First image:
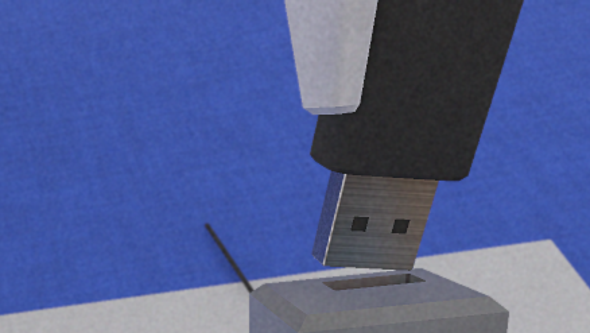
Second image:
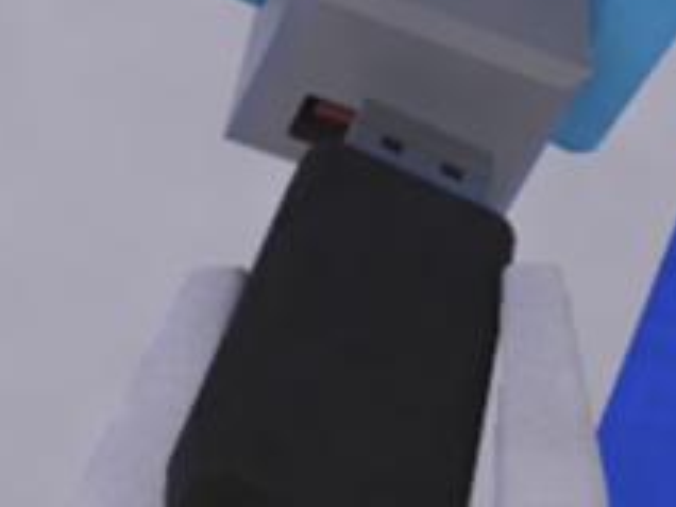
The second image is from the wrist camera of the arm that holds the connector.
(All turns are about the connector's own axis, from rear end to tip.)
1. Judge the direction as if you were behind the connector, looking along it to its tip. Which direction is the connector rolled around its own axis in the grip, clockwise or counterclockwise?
clockwise
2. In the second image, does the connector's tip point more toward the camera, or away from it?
away
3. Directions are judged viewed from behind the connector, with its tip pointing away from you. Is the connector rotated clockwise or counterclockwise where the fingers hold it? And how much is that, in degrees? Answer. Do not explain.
clockwise, 25.5°
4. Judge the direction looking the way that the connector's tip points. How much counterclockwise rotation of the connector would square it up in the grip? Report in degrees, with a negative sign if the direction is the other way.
25.5
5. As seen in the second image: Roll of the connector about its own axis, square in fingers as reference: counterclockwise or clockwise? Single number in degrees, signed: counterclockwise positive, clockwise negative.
-25.5
